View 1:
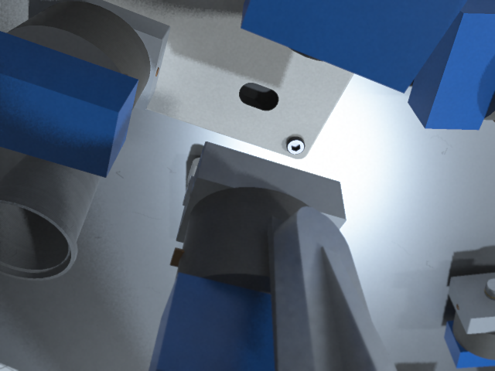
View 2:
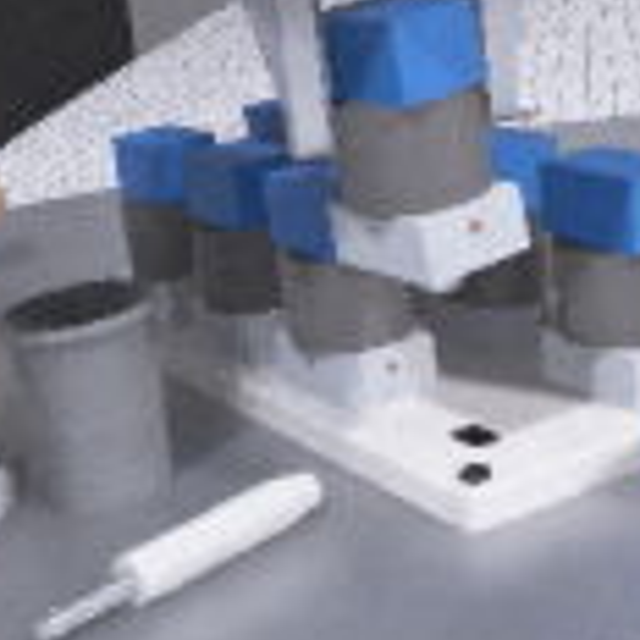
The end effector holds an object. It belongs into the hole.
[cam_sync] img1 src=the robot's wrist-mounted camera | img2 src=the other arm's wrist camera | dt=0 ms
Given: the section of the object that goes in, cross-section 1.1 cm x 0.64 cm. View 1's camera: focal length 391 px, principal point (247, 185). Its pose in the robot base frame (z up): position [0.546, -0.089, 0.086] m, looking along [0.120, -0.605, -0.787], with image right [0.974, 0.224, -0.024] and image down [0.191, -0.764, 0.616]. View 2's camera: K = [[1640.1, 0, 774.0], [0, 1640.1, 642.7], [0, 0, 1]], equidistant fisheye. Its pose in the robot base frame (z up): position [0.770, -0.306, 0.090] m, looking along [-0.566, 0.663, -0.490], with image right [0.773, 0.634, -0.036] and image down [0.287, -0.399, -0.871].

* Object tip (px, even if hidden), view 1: (260, 177)
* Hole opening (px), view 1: (258, 97)
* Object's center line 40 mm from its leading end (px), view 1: (249, 350)
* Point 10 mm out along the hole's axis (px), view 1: (258, 113)
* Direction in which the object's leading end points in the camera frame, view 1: [0.06, -0.69, 0.72]
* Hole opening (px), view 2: (474, 436)
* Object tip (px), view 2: (438, 282)
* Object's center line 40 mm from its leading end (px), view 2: (391, 53)
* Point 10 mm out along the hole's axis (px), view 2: (468, 383)
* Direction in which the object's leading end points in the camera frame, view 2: [0.12, 0.83, 0.55]
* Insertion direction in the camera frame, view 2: [0.04, 0.87, 0.49]
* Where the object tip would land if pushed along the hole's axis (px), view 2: (458, 448)
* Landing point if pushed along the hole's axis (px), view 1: (260, 115)

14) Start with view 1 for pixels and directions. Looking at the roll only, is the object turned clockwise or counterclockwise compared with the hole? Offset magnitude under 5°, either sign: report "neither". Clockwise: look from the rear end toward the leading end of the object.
neither

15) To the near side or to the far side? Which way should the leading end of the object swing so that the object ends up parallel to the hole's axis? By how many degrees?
Far side, 5°

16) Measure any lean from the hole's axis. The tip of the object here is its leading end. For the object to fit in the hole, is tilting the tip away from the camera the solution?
Yes

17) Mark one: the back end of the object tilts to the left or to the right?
left

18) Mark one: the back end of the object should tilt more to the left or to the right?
right

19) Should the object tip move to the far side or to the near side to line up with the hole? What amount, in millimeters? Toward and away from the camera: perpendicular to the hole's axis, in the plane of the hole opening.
Near side, 6 mm

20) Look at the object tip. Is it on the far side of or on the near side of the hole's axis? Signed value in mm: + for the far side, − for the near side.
6

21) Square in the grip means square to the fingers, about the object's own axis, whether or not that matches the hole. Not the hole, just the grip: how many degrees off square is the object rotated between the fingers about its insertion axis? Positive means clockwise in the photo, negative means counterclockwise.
-19°

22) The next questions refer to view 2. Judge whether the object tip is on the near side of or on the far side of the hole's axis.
Near side

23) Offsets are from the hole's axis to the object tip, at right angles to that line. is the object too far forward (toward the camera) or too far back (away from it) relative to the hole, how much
too far forward, 5 mm

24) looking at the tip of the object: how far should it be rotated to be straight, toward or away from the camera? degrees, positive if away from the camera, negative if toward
-3°
